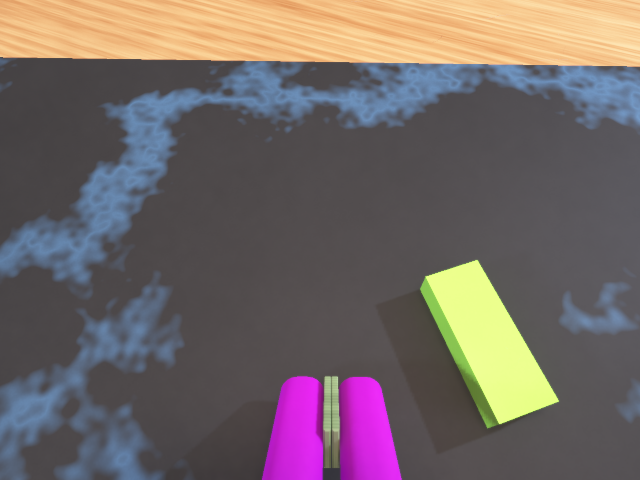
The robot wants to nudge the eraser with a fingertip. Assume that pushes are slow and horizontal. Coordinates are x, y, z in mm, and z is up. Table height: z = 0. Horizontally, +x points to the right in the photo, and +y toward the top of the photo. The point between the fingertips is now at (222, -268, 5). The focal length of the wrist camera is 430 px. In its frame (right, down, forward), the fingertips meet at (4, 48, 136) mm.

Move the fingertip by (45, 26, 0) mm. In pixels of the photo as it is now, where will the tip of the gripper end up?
(462, 312)

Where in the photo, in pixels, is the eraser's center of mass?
(482, 339)

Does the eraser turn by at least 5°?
Yes.

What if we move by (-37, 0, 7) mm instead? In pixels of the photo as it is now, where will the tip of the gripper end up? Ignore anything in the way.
(209, 388)
